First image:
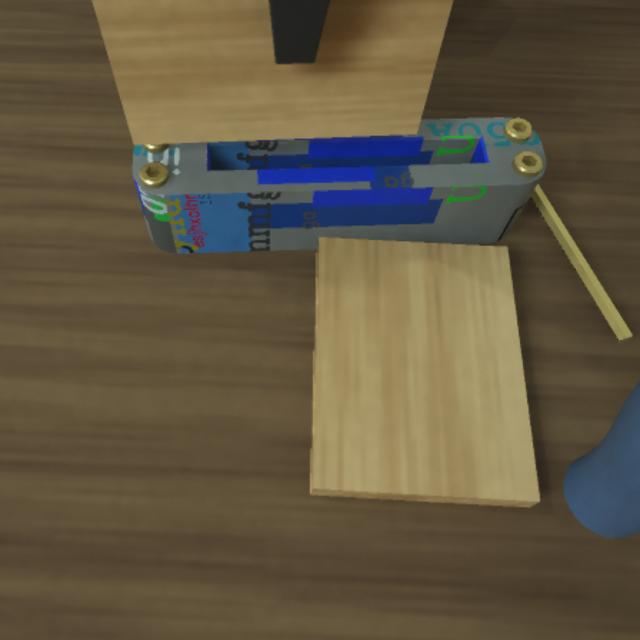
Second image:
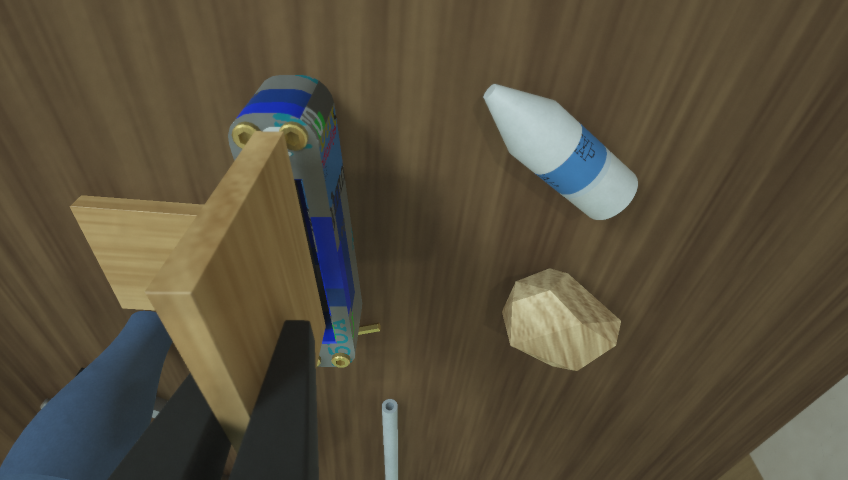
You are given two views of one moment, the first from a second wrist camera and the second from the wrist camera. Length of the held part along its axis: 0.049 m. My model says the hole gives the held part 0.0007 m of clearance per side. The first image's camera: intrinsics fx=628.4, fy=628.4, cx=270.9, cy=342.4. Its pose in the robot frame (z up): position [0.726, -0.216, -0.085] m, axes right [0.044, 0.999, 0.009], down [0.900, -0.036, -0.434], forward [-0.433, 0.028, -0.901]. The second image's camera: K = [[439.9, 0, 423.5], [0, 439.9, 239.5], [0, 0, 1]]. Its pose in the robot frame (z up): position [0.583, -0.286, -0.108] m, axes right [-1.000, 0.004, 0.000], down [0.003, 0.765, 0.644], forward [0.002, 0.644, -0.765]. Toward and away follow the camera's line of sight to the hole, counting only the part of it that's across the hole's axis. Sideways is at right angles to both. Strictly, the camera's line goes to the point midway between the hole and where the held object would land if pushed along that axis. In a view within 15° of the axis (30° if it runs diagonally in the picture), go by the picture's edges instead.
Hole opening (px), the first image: (347, 152)
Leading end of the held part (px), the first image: (275, 129)
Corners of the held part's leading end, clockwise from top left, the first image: (135, 125), (412, 114), (416, 134), (133, 145)
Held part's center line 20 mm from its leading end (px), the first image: (274, 58)
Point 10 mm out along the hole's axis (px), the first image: (352, 122)
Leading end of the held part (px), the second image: (296, 245)
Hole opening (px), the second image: (307, 275)
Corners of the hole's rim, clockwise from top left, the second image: (269, 181), (300, 181), (335, 342), (313, 342)
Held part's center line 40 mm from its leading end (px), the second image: (250, 375)
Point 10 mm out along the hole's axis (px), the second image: (300, 299)
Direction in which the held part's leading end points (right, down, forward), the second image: [0.00, -0.63, 0.78]
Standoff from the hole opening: 0.0067 m
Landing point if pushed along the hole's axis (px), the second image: (302, 229)
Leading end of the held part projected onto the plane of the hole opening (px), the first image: (274, 150)

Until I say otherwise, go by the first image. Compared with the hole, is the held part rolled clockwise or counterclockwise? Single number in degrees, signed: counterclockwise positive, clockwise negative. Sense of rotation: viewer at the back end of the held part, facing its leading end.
0

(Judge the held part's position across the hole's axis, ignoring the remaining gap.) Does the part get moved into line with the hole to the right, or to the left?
right

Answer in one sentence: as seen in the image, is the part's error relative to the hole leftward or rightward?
Its error is leftward.

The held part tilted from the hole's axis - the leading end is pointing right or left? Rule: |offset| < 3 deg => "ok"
ok

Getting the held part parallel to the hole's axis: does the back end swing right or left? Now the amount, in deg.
Right, 1 deg

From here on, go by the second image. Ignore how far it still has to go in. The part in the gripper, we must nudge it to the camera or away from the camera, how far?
Away from the camera, 17.0 mm.
